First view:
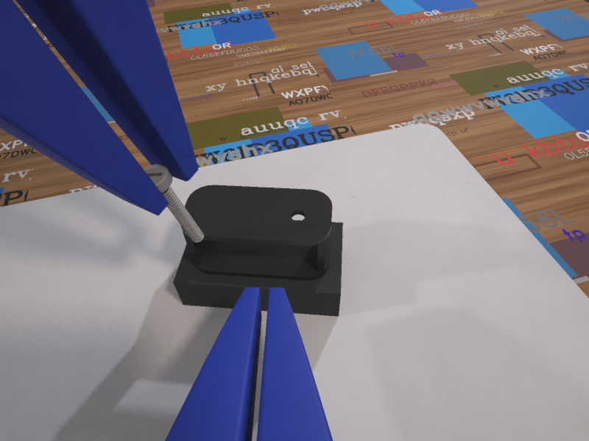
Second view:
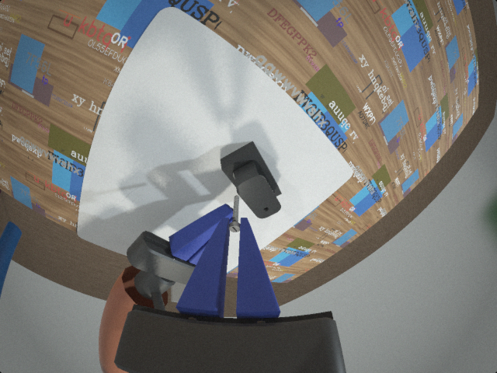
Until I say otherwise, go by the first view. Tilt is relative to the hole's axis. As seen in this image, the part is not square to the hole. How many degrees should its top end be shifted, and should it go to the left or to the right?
10 degrees, to the right
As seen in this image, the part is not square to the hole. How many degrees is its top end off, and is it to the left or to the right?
10 degrees, to the left
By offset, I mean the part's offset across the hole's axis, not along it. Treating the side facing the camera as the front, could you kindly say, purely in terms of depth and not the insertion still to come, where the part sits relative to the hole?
In front of it
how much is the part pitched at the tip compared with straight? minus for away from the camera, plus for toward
-7°
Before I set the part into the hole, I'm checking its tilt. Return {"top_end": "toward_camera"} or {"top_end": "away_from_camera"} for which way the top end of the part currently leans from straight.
{"top_end": "toward_camera"}
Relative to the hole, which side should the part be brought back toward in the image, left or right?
Right
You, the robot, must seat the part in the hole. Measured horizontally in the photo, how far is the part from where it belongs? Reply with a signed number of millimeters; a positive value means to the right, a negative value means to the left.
-40.5 mm
